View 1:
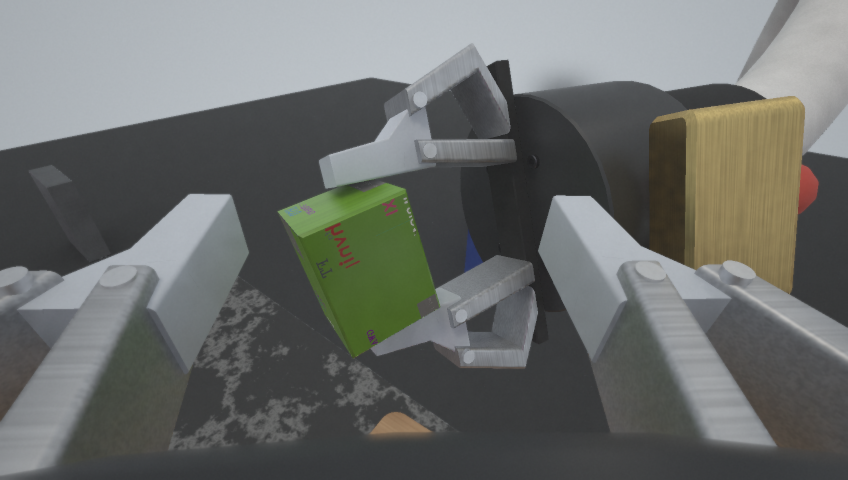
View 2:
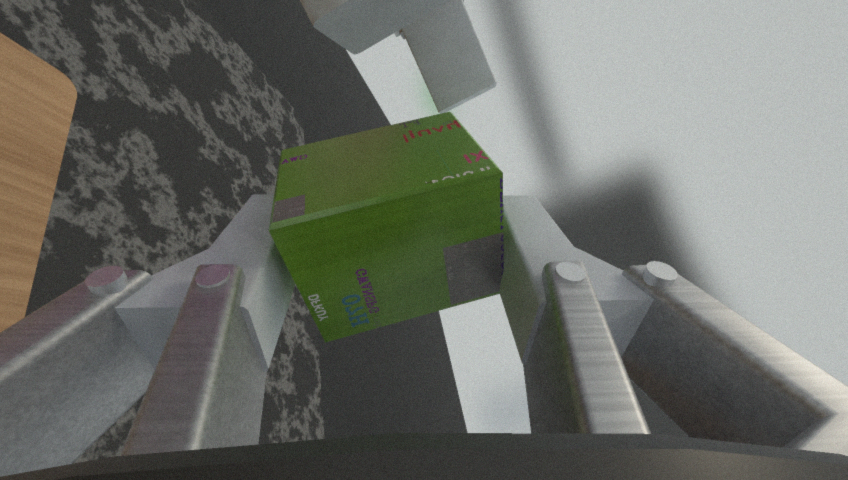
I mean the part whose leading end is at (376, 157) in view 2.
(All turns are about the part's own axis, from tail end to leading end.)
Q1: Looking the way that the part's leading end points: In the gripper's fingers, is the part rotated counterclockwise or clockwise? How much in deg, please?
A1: clockwise, 10 degrees
